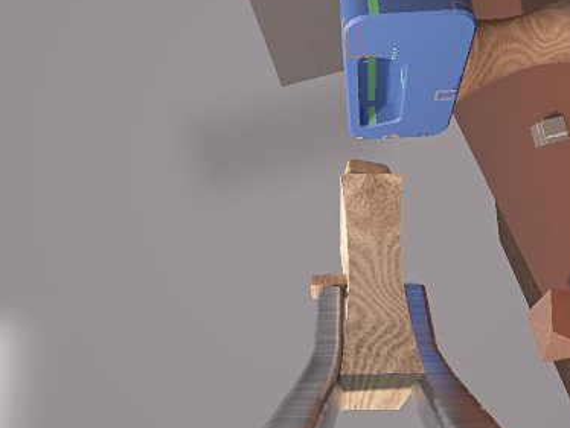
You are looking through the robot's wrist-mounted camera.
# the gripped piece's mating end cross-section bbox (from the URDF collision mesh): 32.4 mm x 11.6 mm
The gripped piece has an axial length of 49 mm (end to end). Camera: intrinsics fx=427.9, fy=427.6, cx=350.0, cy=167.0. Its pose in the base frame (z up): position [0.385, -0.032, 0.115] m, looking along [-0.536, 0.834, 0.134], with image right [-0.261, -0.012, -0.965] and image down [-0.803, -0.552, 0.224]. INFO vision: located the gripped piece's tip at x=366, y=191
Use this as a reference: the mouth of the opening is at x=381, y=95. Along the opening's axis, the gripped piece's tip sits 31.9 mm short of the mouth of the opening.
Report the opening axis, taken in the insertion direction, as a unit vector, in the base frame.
[0.46, 0.88, -0.09]

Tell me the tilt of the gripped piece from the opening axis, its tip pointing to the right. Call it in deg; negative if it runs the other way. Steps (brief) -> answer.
Tip at x=366, y=191
30 mm back along its center line: x=370, y=300
If it were straight, that would be at x=373, y=305
The difference has a component of 1.6 px to the left
At about 4.3 px/mm, that's 1.6 / 4.3 = 0.4 mm
Its tail end leans asin(0.4 / 30) = 1° that way, so its tip points to the right
Final answer: 1

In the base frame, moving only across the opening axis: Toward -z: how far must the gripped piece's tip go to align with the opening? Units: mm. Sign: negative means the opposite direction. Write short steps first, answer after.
Move to the right ≈ 6.6 mm, along [-0.16, -0.02, -0.99]
Move away from the viewer ≈ 0.1 mm, along [-0.87, 0.47, 0.14]
z: 6.6 × -0.99 + 0.1 × 0.14 = -6.5 mm
Final answer: 6.5

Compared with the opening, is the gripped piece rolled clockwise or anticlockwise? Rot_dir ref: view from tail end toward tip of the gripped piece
clockwise

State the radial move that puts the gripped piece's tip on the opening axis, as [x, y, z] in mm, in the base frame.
[-1.2, -0.1, -6.5]

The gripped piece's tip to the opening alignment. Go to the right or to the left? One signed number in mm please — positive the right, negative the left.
6.6

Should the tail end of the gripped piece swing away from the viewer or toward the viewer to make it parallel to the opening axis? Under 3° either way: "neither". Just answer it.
away

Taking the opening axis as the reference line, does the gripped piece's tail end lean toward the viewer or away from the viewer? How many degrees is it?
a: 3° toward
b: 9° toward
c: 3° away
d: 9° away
b

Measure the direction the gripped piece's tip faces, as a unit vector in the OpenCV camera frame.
[-0.01, -0.79, 0.61]

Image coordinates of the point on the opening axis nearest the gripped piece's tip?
x=390, y=189

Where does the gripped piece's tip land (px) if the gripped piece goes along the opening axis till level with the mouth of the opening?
x=360, y=97
